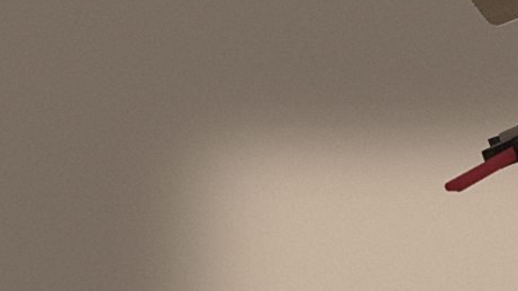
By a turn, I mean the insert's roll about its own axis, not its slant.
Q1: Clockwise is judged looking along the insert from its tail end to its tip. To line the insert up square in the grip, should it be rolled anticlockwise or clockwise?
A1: Clockwise
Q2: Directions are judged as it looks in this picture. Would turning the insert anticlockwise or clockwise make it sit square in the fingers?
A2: Anticlockwise
